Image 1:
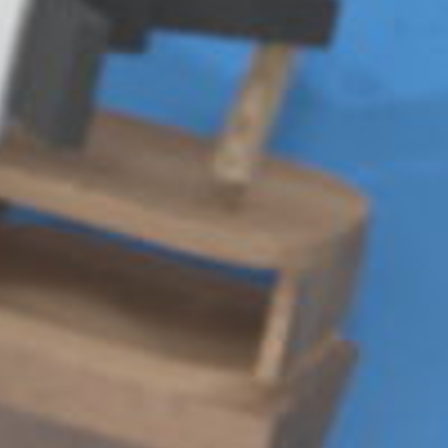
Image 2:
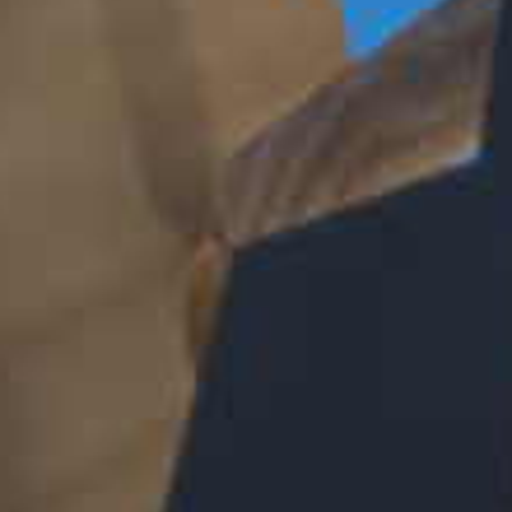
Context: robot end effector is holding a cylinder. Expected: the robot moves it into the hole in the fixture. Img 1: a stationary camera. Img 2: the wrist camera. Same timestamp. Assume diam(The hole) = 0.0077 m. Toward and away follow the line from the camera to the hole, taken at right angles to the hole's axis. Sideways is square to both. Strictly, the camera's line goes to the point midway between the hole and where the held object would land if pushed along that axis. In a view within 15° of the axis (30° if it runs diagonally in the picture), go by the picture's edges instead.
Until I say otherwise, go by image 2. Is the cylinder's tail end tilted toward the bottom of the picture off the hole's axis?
No
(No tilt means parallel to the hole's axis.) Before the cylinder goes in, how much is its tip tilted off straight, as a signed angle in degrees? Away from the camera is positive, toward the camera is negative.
-4°
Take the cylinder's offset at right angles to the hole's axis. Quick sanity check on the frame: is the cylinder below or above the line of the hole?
Above
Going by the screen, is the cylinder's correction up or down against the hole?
The correction is down on the screen.
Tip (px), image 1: (225, 185)
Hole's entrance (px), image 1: (222, 203)
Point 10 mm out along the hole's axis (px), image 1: (236, 143)
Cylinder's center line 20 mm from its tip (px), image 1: (269, 69)
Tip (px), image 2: (236, 236)
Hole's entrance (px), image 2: (234, 327)
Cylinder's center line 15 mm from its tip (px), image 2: (468, 66)
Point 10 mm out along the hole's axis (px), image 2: (400, 267)
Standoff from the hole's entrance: 1.9 mm
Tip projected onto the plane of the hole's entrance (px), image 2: (205, 247)
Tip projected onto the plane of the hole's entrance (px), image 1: (222, 196)
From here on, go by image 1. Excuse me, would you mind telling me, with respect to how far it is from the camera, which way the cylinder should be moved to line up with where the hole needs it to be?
Nearer the camera
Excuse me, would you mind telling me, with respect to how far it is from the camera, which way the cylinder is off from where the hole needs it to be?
Too far from the camera
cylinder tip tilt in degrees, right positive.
-8
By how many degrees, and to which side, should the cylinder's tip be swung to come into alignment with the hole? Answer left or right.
8 degrees, right
